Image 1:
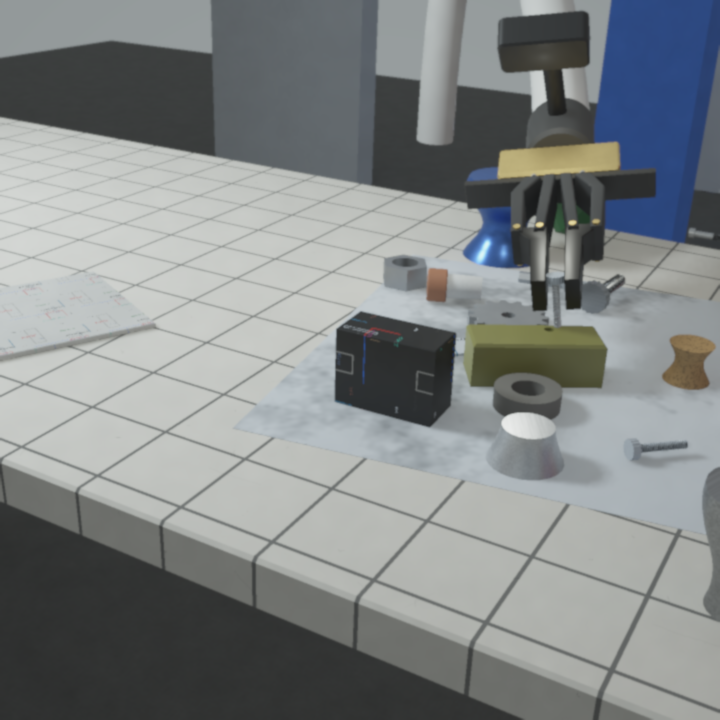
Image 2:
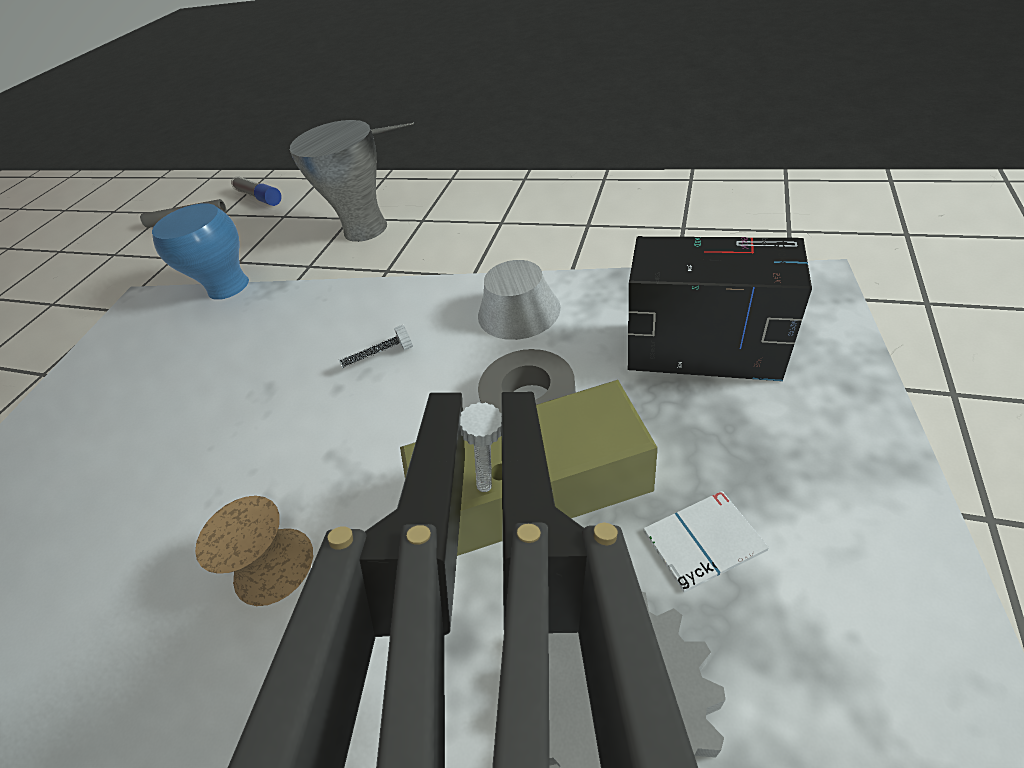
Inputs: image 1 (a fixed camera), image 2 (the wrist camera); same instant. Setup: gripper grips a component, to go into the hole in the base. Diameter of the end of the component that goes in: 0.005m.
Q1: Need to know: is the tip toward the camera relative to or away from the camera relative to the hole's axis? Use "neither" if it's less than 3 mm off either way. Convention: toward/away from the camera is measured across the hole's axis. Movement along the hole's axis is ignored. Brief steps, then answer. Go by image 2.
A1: Image 2: tip at [484, 485], hole at [500, 471]
Image 1: tip at [557, 326], hole at [549, 329]
Let g be the gap along the axis, d the offset away from image 2's camera, and s the offset to the right in image 2
s ≈ -6.3 mm
In image 2 it looks -2.8 mm out along the axis: 0.57 g + 0.82 d + 0.02 s = -2.8
In image 1 it looks 2.5 mm out along the axis: 0.92 g - 0.37 d - 0.1 s = 2.5
Solving: g = 0.6 mm, d = -3.7 mm
Final answer: toward

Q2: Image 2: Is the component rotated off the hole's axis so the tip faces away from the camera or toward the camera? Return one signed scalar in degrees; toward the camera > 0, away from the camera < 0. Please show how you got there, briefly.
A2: If it were straight, the component would be seen about 34° from end-on
It's seen about 31° from end-on
Its rear end leans 34 - 31 = 3° toward the camera, so its tip points away from the camera
Final answer: -3

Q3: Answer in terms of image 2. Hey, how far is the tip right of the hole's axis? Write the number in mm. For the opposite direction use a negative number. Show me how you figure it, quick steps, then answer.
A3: Tip at [484, 485], hole at [500, 471]
Gap along the axis ≈ 0.5 mm
Pushed straight in, it lands at [484, 486]
Its miss has a component of 19.3 px left
Scale that way ≈ 3.08 px/mm
Offset = 19.3 / 3.08 = 6.3 mm
Final answer: -6.3

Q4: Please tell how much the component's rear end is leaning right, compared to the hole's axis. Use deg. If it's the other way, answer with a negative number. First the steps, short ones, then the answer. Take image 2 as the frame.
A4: Tip at [484, 485]
30 mm back along its center line: [481, 429]
If it were straight, that would be at [464, 428]
The difference has a component of 15.9 px right
At about 3.57 px/mm, that's 15.9 / 3.57 = 4.5 mm
Its rear end leans asin(4.5 / 30) = 9° that way, so its tip points left
Final answer: 9

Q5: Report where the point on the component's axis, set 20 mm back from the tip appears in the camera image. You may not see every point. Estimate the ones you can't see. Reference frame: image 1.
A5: [556, 297]

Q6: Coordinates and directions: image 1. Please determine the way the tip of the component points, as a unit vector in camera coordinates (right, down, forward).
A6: [0.12, 0.92, 0.38]

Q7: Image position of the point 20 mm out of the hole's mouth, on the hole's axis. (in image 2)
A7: [489, 435]

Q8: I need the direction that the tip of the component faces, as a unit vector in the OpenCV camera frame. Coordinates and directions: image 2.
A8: [-0.02, 0.66, 0.75]

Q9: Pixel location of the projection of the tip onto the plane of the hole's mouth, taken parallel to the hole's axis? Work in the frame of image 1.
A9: [557, 327]
